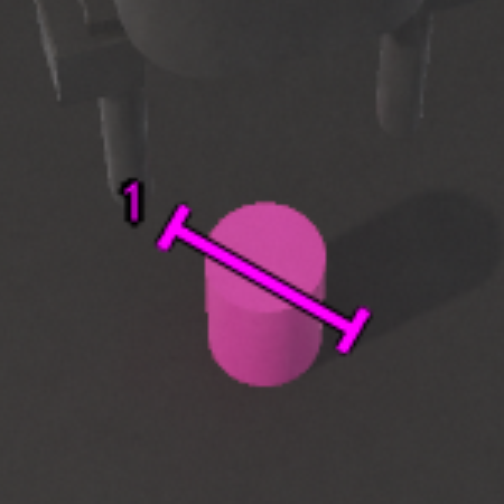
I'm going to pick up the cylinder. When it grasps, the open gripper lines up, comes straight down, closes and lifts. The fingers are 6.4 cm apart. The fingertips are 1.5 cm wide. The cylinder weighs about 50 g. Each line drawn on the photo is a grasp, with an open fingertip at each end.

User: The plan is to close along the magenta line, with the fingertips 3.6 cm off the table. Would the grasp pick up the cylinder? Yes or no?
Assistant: Yes
